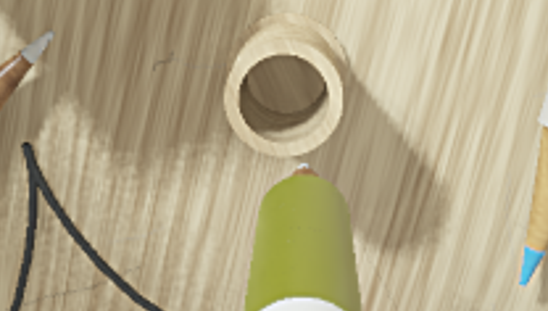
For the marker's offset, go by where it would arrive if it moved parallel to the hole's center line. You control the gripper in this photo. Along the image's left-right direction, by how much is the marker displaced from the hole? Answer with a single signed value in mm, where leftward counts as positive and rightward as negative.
-4.1 mm
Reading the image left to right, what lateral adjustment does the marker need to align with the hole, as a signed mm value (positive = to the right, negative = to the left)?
-4.1 mm
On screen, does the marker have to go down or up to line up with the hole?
Up
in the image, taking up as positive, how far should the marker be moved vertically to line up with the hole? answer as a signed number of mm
+10.4 mm
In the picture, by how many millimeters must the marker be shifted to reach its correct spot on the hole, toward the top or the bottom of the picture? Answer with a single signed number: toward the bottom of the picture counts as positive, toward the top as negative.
-10.4 mm
